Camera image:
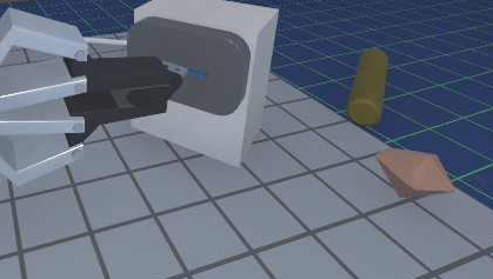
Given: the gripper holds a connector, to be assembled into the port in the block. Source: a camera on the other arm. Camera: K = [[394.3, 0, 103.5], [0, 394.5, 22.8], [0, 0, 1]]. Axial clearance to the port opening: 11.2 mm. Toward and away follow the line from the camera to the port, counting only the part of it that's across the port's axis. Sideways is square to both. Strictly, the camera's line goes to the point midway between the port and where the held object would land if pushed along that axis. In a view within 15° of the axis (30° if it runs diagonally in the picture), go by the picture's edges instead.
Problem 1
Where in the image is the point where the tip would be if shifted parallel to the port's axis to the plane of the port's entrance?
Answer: [183, 60]

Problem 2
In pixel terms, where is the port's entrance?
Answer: [194, 74]

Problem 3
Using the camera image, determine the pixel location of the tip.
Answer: [175, 68]

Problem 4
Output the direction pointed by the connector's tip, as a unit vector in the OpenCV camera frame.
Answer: [0.57, -0.34, 0.75]

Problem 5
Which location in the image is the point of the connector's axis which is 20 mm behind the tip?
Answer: [157, 85]

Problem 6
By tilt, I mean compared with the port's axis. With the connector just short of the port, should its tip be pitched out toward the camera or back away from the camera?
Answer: Back away from the camera

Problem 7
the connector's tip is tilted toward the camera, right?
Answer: yes

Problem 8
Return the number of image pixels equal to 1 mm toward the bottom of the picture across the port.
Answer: 1.9

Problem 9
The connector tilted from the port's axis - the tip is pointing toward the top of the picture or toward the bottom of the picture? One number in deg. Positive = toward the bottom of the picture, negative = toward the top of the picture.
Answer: -2.3

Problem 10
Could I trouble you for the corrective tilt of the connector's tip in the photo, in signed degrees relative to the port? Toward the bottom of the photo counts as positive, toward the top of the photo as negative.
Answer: +2.3°

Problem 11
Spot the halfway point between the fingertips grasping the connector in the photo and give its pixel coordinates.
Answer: [160, 83]
